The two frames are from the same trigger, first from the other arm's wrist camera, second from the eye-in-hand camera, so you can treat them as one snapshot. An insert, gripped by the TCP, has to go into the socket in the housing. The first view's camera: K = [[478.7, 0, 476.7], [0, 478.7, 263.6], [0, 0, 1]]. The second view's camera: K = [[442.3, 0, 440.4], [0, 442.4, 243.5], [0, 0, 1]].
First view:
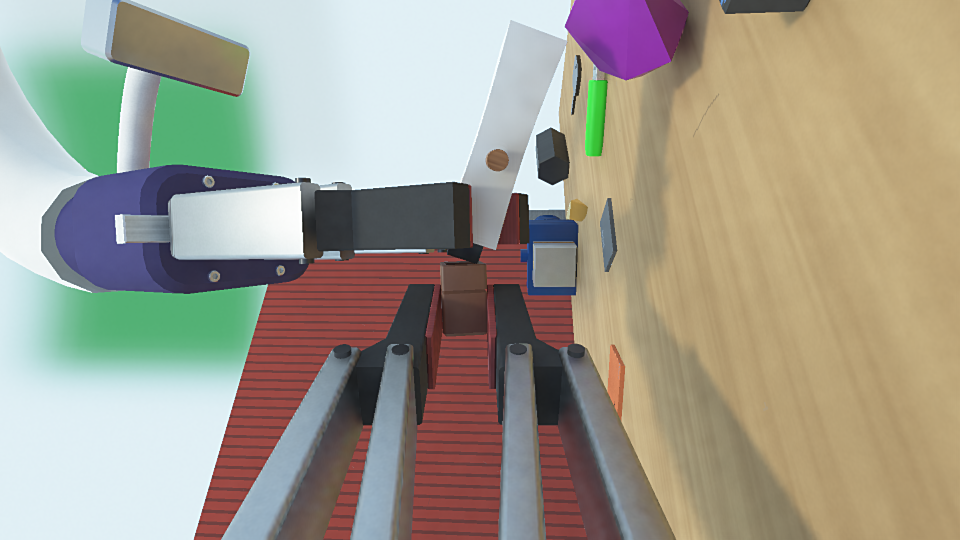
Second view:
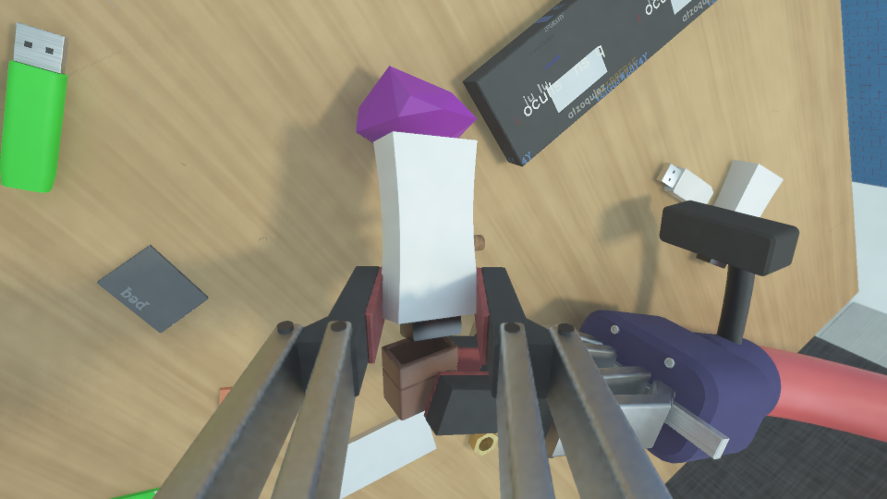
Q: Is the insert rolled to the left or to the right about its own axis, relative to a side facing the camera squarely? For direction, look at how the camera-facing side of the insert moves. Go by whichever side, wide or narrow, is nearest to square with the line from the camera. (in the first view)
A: right
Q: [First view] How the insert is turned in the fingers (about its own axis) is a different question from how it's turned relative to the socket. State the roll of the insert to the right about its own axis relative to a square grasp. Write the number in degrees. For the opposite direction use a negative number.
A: 31
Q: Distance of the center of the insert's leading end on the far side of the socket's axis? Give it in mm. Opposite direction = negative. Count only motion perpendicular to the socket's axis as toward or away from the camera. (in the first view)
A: -4.8
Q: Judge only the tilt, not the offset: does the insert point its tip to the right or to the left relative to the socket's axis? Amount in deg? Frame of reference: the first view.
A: 20 deg left
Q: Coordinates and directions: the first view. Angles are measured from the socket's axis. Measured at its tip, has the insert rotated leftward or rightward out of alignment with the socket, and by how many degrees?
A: Leftward, 20°
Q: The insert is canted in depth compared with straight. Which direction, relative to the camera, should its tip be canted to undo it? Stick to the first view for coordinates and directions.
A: Toward the camera
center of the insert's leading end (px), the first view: (461, 253)
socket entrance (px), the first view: (461, 262)
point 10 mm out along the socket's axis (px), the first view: (460, 234)
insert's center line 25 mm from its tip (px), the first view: (484, 184)
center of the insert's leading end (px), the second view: (431, 335)
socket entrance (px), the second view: (419, 346)
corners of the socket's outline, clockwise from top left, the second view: (388, 347), (435, 331), (451, 345), (402, 364)
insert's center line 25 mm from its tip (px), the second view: (429, 267)
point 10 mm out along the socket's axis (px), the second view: (419, 323)
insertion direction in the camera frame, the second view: [-0.01, 0.92, 0.39]
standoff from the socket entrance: 3.4 mm
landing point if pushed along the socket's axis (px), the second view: (431, 342)
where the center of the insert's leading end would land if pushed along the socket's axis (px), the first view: (462, 263)
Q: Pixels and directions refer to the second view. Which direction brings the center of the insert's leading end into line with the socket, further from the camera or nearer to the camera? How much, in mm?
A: 2.4 mm nearer
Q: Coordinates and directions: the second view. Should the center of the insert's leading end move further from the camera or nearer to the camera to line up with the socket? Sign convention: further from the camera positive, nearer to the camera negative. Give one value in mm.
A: -2.4
